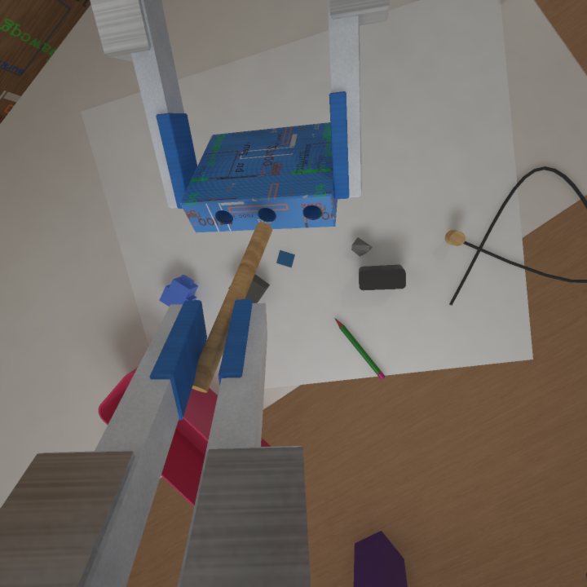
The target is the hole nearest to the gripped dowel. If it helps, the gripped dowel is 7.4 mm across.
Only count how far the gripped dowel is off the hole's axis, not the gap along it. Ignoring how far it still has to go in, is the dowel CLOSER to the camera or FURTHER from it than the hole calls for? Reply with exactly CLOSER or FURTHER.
FURTHER
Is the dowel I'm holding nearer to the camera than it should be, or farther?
It's farther than it should be.
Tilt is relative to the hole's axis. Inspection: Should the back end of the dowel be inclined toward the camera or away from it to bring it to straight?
The back end should be inclined 9° toward the camera.
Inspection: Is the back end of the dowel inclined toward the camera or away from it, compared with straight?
The back end is inclined 9° away from the camera.
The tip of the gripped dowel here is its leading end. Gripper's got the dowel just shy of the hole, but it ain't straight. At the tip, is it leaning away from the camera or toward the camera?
Toward
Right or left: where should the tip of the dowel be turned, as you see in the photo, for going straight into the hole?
left
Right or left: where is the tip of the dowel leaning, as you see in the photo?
right
